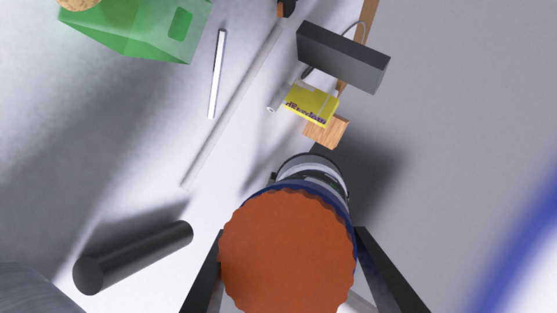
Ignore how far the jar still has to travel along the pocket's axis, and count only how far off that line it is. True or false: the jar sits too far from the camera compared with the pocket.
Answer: False
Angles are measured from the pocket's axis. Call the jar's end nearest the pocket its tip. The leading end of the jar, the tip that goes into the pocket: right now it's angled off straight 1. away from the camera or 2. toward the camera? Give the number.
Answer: 1
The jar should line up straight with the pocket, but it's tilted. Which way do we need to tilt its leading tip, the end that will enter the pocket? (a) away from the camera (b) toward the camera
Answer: b
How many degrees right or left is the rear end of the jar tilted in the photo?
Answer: 5.6° left.
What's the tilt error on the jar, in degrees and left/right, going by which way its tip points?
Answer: 5.6° right
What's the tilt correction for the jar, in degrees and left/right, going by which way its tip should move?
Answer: 5.6° left
